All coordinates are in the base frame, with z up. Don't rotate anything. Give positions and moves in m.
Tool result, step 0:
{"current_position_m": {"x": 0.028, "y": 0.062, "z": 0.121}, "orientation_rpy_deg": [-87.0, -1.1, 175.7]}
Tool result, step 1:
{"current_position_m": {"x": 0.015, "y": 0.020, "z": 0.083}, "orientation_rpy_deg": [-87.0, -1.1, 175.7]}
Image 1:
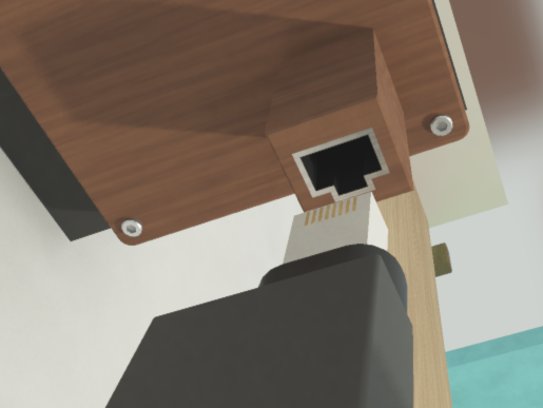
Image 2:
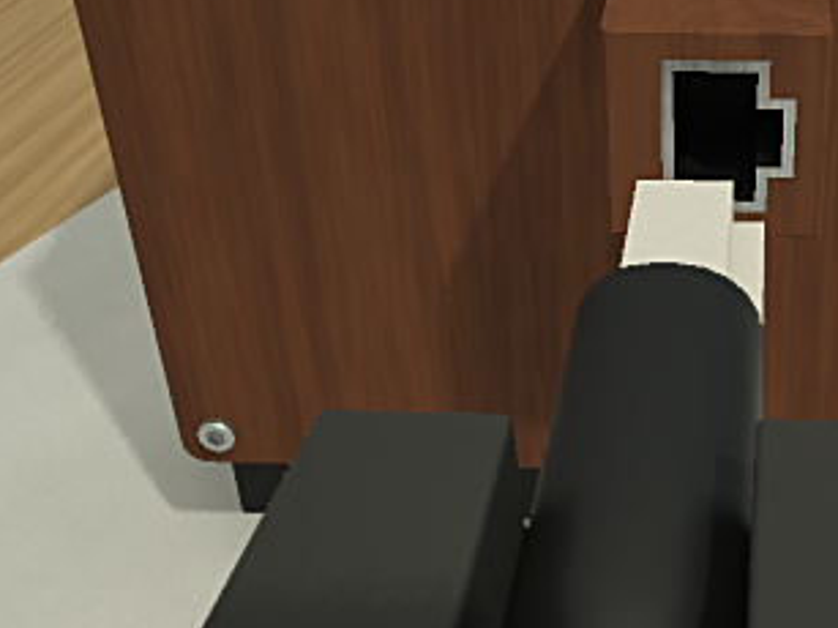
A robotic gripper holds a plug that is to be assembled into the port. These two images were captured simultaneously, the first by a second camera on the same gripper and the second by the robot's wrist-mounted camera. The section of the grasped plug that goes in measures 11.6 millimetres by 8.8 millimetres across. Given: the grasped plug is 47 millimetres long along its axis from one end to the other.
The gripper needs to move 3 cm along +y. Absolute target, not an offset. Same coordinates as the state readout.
{"x": 0.015, "y": 0.050, "z": 0.083}
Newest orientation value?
[-87.0, -1.1, 175.7]
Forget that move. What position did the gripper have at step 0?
{"x": 0.028, "y": 0.062, "z": 0.121}
